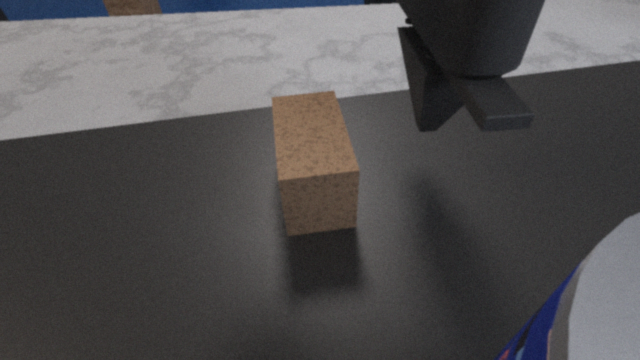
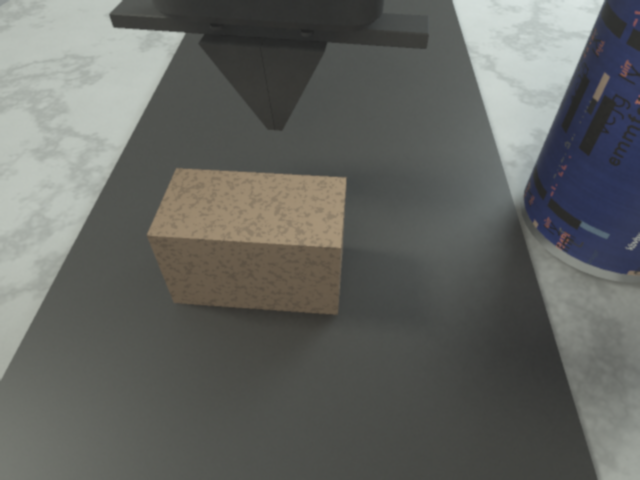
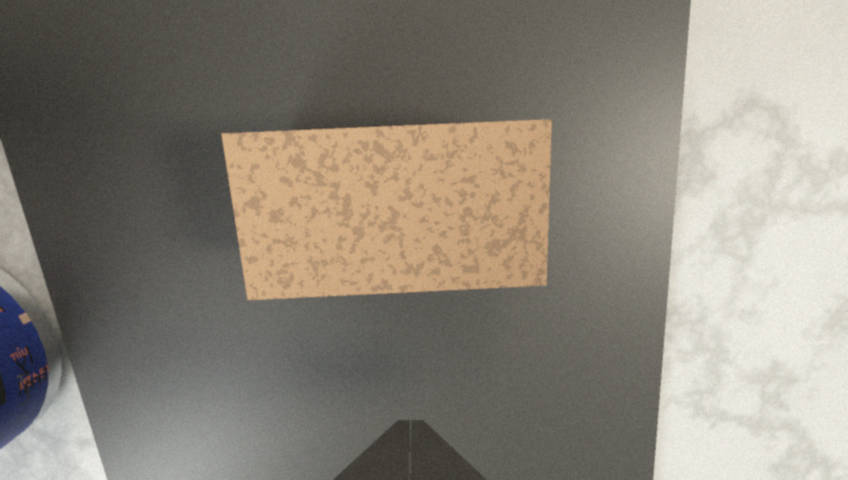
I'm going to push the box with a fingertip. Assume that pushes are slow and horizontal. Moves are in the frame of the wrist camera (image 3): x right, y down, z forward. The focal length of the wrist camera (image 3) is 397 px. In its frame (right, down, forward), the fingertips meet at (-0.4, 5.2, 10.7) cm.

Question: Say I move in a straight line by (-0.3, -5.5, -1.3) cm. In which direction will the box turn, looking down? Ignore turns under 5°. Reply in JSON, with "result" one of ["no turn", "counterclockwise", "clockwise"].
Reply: {"result": "no turn"}

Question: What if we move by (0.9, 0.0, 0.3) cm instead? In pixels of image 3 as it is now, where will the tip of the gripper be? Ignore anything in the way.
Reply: (444, 428)
